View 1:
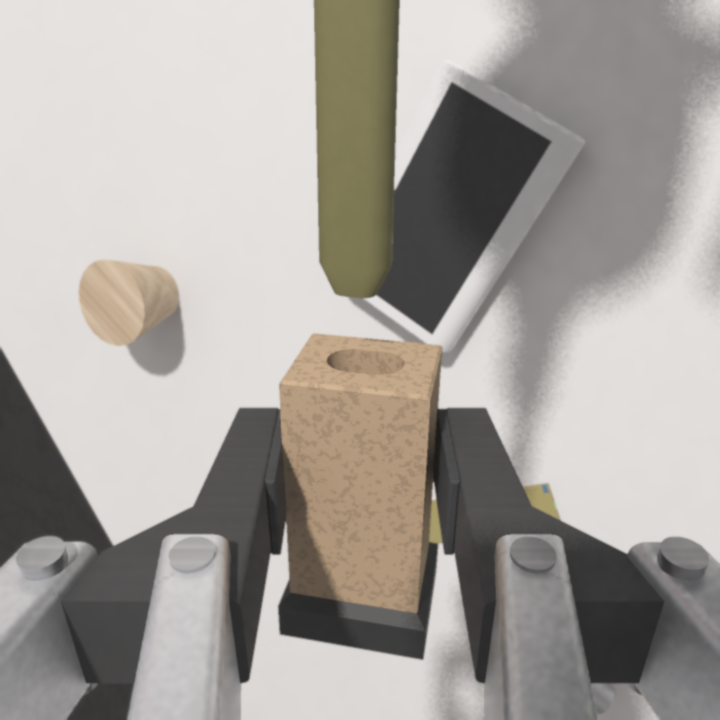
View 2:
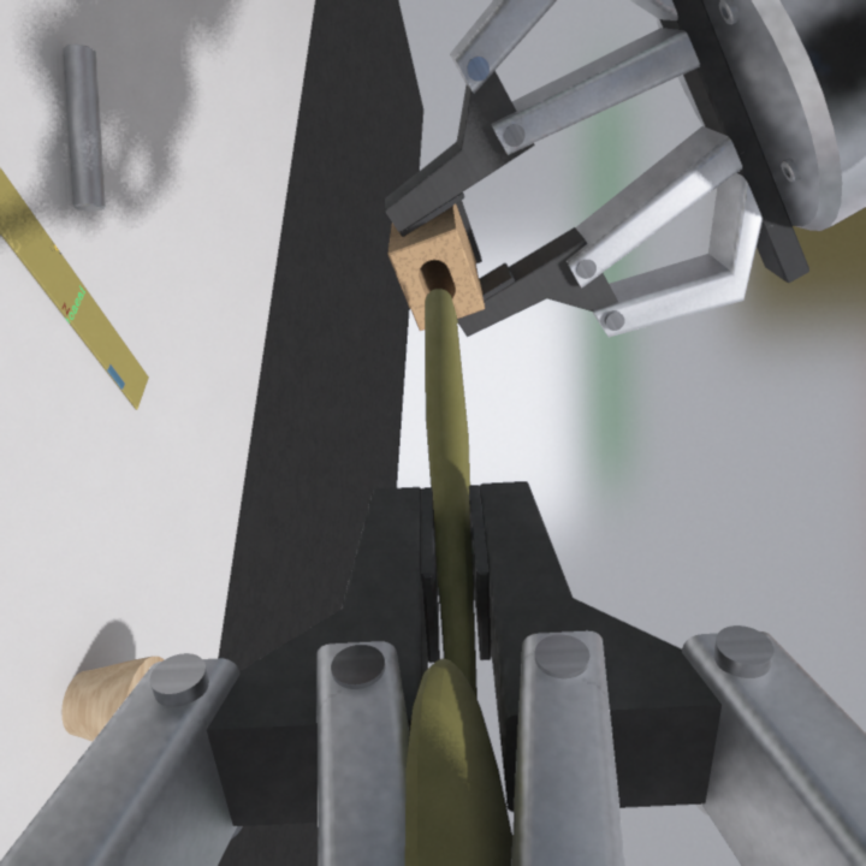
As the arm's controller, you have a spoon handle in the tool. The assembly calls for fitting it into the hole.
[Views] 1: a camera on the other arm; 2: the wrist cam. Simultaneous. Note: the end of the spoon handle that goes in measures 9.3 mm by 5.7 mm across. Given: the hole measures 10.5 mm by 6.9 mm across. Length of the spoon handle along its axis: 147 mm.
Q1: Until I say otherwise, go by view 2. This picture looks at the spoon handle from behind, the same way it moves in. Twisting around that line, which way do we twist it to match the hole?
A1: Counterclockwise.
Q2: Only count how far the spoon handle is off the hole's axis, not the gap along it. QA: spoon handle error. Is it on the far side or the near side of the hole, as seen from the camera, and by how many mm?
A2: Far side, 1 mm
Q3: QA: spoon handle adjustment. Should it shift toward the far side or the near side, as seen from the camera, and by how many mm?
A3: Near side, 1 mm
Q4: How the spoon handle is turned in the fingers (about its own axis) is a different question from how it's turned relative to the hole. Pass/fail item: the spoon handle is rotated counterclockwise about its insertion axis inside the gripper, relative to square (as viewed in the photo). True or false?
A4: True
